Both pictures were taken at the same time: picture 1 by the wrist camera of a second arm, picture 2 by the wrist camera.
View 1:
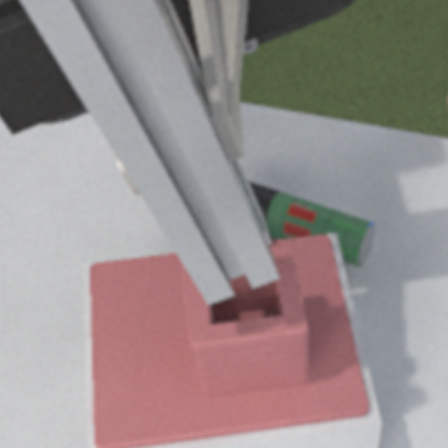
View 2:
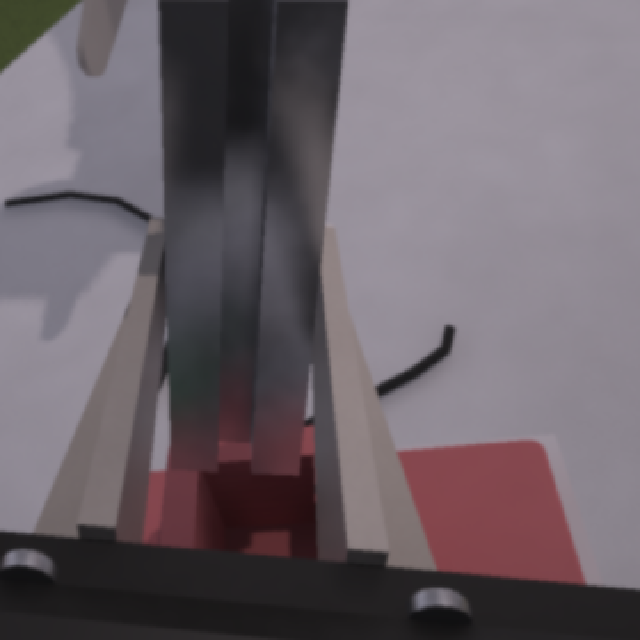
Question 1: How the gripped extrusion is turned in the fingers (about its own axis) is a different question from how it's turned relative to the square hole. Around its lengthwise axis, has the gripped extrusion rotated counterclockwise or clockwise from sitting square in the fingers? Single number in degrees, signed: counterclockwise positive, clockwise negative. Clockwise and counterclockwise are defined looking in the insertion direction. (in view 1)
+2.6
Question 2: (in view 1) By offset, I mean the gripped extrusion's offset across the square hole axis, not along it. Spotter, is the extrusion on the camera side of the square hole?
Yes
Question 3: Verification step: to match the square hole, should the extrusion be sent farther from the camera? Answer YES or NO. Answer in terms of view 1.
YES
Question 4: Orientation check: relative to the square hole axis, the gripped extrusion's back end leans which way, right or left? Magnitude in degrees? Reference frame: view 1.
Left, 15.0 deg
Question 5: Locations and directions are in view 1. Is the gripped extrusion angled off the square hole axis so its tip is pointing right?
Yes
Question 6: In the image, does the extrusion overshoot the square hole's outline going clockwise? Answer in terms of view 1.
No.
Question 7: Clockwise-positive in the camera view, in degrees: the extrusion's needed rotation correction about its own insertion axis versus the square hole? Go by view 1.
2.6°
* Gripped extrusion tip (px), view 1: [237, 263]
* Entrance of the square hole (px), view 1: [242, 292]
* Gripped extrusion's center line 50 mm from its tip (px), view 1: [147, 89]
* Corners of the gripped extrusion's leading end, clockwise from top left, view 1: [198, 250], [266, 224], [279, 278], [208, 304]
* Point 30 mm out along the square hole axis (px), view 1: [230, 206]
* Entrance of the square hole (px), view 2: [254, 512]
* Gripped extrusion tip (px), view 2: [233, 419]
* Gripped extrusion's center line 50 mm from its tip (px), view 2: [242, 178]
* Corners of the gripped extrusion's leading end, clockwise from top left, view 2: [175, 370], [290, 374], [299, 475], [170, 469]
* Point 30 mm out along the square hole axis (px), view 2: [210, 396]
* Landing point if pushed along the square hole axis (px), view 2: [256, 481]
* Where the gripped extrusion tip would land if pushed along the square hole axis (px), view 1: [244, 308]
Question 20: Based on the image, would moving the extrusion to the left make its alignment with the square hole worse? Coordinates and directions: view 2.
No
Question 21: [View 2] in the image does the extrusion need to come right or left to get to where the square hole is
left
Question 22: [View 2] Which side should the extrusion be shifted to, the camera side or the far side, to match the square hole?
The camera side, 5.5 mm.
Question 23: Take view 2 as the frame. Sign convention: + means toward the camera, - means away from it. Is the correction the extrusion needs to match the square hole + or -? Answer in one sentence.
The correction is +.
